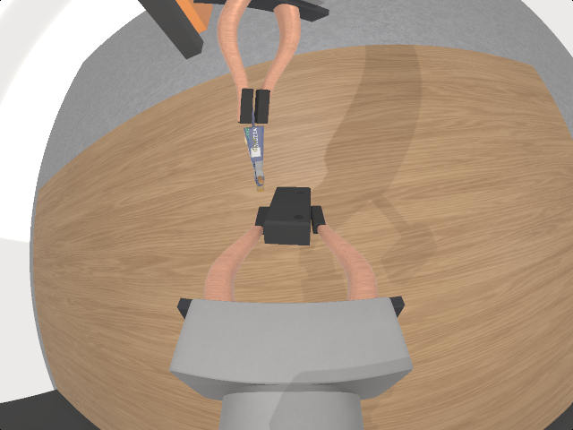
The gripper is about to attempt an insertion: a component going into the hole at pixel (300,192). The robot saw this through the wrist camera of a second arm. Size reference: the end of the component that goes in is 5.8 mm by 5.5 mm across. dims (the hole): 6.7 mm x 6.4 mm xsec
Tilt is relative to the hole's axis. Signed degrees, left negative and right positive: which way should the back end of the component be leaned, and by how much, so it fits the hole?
+3°

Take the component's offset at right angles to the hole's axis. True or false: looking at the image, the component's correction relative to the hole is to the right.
True

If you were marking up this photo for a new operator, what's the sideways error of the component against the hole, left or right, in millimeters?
Left, 31.5 mm

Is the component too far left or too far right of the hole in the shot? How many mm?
Left, 31.5 mm

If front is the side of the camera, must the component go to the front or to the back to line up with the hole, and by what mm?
To the front, 4.6 mm.

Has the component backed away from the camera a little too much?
Yes

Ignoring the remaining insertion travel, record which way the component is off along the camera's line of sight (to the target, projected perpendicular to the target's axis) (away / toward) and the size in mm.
Away, 4.6 mm
